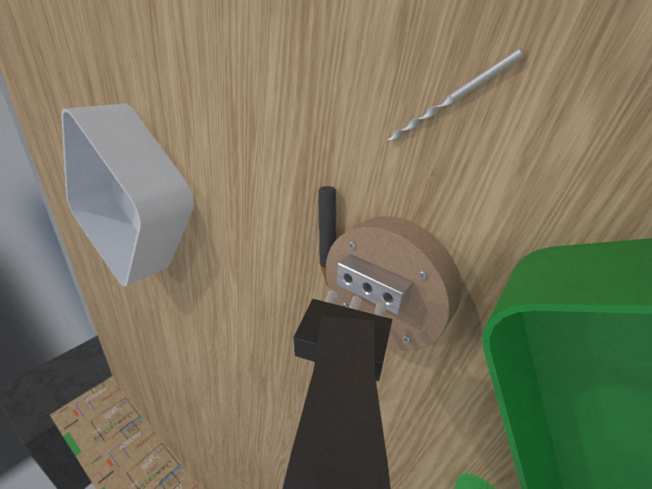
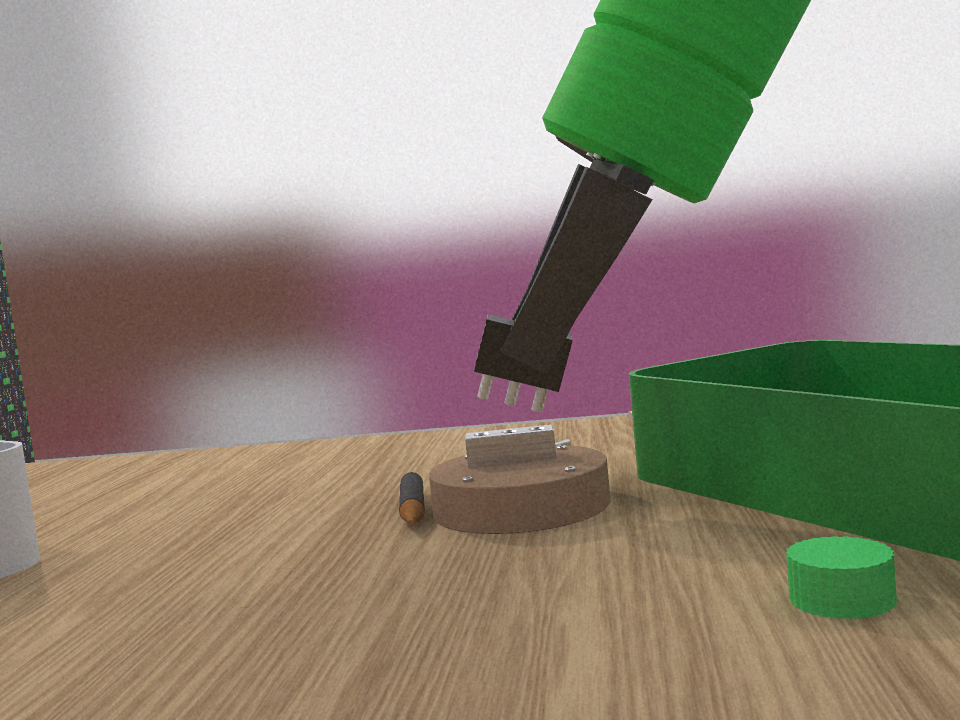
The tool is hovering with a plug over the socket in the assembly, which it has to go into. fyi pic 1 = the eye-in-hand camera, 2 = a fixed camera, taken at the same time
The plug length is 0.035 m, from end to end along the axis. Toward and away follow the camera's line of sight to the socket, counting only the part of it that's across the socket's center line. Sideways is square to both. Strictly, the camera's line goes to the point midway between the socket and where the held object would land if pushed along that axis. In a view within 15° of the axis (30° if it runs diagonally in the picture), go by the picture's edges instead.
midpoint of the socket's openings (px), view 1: (366, 288)
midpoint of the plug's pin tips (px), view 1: (356, 299)
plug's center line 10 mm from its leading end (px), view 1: (351, 314)
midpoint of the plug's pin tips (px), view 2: (509, 403)
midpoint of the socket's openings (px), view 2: (509, 431)
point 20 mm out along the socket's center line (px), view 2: (504, 385)
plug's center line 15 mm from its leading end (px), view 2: (518, 371)
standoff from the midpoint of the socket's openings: 11.8 mm
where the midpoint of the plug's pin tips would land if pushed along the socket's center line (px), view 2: (512, 430)
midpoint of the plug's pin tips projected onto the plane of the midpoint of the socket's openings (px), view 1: (369, 288)
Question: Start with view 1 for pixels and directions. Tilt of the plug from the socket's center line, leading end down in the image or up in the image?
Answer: up
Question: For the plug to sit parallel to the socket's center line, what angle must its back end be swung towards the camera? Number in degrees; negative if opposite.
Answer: -4
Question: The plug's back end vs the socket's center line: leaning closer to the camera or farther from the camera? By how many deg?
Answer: closer, 4 degrees
